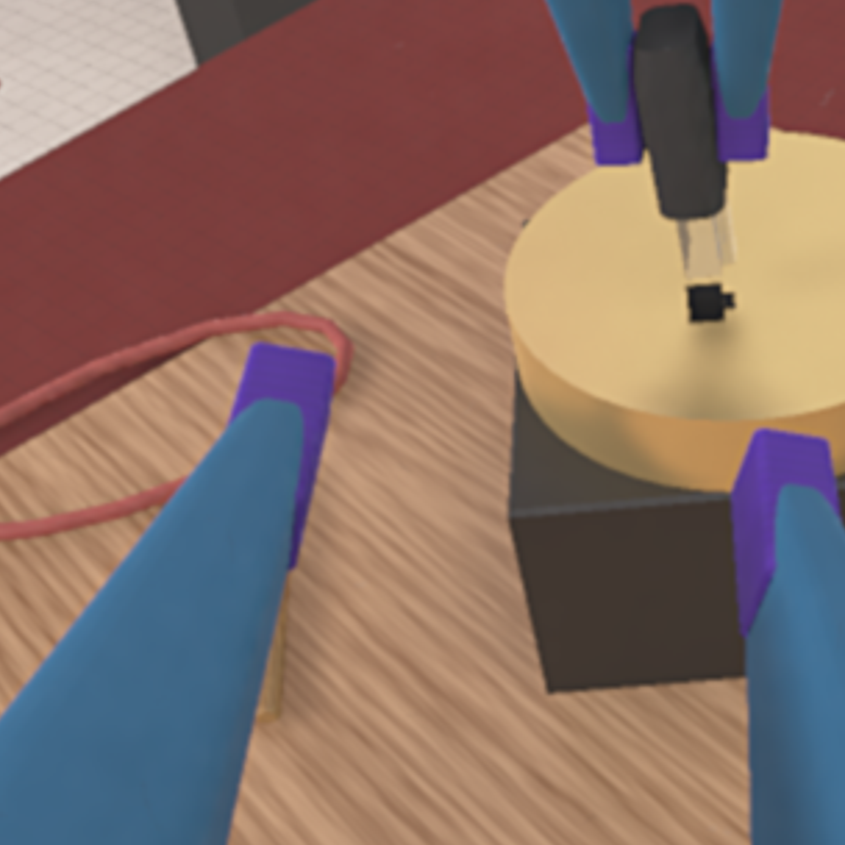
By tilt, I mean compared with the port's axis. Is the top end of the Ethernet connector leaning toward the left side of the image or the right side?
Left side
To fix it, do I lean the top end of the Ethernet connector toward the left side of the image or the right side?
Right side
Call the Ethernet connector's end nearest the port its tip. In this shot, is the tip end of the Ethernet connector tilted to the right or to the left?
It's tilted to the right.
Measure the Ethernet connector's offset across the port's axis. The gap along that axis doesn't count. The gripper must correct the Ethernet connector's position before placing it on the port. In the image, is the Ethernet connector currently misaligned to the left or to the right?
To the right
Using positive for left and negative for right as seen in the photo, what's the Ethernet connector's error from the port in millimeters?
-0.8 mm
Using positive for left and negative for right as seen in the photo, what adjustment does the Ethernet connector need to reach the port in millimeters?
+0.8 mm
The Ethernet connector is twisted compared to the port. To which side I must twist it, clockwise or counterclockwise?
Counterclockwise
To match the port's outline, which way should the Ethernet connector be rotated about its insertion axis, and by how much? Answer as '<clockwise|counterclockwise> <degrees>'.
counterclockwise 7.1
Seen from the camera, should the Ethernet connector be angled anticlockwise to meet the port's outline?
Yes
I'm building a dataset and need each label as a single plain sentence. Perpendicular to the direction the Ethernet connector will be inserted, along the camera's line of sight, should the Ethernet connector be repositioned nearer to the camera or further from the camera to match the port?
It should be repositioned nearer to the camera.
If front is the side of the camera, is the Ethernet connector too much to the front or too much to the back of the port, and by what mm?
Too much to the back, 3.2 mm.
